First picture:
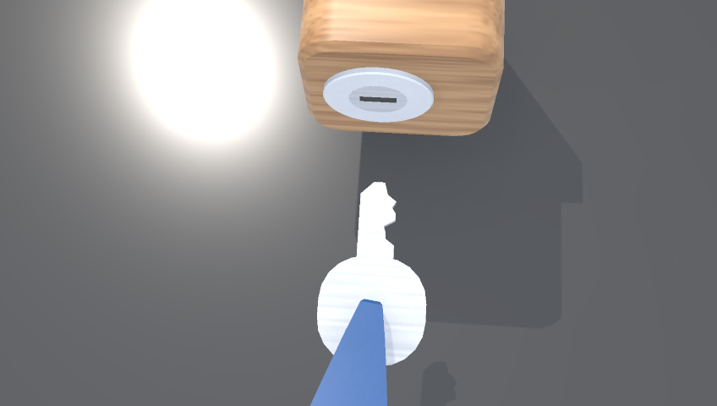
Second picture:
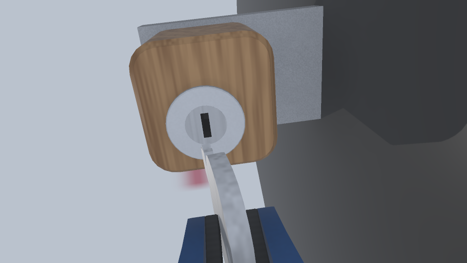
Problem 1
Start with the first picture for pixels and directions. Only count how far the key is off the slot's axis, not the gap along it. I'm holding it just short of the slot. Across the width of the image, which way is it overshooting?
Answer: To the right.

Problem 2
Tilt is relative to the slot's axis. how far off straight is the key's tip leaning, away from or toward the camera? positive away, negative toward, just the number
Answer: -8°
